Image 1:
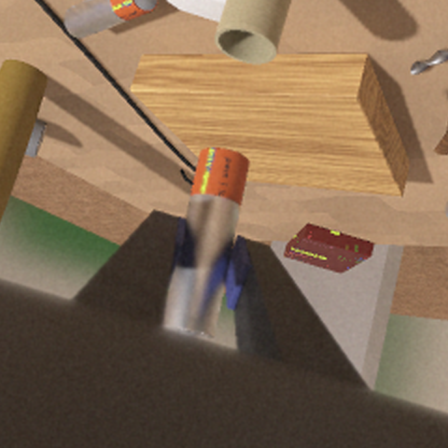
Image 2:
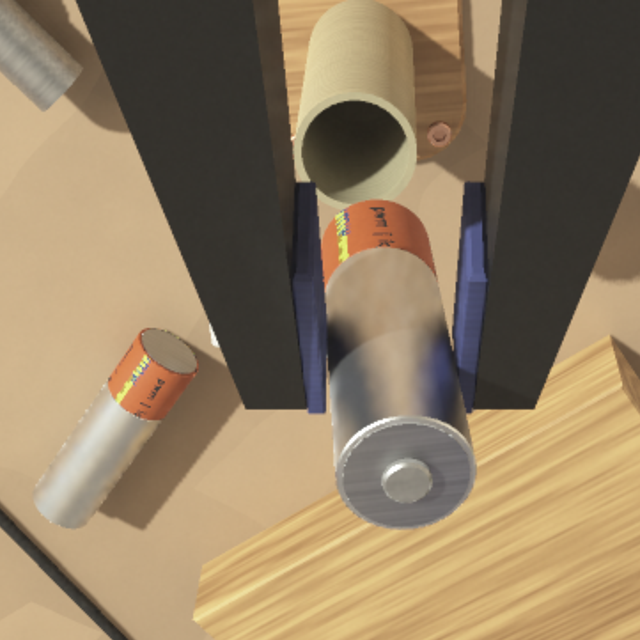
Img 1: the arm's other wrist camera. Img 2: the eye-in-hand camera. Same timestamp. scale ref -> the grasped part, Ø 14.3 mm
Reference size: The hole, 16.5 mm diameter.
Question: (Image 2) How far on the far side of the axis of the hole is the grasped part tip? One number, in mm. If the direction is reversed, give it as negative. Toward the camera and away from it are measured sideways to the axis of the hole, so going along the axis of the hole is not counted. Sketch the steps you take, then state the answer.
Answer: Image 2: leading end at (375, 249), hole at (355, 153)
Image 1: leading end at (225, 156), hole at (245, 46)
Let g be the gap along the axis, d the offset away from image 2's camera, and s the offset to the right in image 2
s ≈ 3.3 mm
In image 2 it looks 11.8 mm out along the axis: 0.38 g + 0.93 d - 0.02 s = 11.8
In image 1 it looks 30.1 mm out along the axis: 0.87 g + 0.49 d + 0.05 s = 30.1
Solving: g = 35.4 mm, d = -1.7 mm
So: -1.7
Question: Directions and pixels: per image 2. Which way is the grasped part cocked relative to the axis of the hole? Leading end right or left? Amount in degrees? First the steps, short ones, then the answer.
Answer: Leading end at (375, 249)
50 mm back along its center line: (406, 476)
If it were straight, that would be at (370, 475)
The difference has a component of 36.0 px right
At about 9.97 px/mm, that's 36.0 / 9.97 = 3.6 mm
Its rear end leans asin(3.6 / 50) = 4° that way, so its leading end points left
So: Left, 4°
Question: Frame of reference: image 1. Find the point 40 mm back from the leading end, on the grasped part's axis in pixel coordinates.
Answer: (195, 295)
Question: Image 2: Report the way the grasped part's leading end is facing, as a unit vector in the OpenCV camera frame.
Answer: [-0.07, -0.63, 0.77]
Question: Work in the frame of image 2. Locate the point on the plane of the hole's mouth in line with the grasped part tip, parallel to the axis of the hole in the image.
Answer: (377, 144)
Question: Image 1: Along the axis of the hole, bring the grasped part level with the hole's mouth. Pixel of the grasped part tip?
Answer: (257, 47)
